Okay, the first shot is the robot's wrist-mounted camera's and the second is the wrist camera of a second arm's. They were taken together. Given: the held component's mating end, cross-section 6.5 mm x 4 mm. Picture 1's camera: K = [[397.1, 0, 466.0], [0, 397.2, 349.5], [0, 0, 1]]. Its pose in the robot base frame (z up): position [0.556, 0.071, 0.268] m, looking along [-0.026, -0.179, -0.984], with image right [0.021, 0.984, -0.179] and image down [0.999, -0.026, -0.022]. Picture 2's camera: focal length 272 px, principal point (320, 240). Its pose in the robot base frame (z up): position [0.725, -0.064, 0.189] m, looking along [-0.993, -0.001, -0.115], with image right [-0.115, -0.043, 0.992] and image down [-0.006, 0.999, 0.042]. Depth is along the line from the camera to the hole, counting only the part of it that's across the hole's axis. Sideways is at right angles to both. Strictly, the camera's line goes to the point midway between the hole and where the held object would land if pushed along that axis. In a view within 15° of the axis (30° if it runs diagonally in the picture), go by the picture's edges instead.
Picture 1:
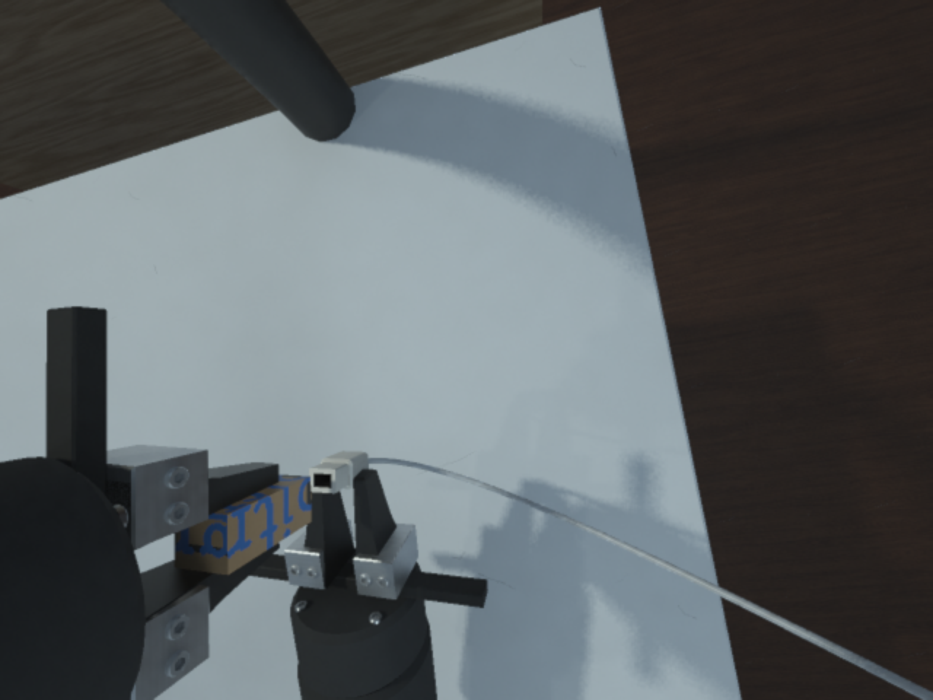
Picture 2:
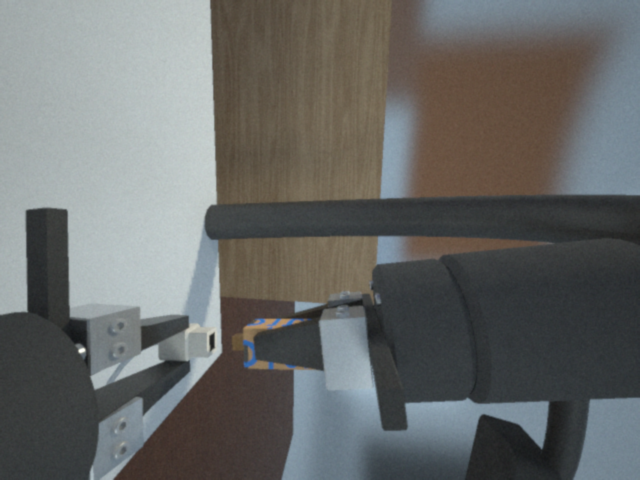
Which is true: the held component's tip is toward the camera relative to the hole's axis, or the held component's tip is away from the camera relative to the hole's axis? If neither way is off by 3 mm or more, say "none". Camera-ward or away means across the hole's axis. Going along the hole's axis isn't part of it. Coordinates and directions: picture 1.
none
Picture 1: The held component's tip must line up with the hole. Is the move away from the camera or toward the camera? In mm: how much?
toward, 0.2 mm
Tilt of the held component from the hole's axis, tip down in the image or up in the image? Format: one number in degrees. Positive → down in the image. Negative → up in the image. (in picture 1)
0
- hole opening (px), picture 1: (322, 480)
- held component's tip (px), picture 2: (233, 341)
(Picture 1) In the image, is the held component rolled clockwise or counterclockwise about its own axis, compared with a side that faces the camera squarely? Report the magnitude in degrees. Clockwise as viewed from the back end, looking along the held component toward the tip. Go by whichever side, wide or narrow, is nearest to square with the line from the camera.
clockwise, 26°
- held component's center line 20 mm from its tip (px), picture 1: (262, 510)
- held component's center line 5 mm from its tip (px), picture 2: (244, 342)
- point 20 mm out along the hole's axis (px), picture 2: (252, 342)
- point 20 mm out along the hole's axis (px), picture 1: (286, 498)
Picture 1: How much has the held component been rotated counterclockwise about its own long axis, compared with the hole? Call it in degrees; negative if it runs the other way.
0
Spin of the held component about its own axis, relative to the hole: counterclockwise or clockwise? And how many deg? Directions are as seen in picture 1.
0°
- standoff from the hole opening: 10.9 mm
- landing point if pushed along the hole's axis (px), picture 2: (212, 341)
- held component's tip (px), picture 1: (303, 489)
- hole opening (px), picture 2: (212, 341)
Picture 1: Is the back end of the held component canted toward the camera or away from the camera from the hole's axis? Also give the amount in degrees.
0°
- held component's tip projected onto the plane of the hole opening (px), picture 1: (321, 480)
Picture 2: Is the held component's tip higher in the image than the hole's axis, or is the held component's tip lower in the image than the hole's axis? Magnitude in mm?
higher, 0.1 mm
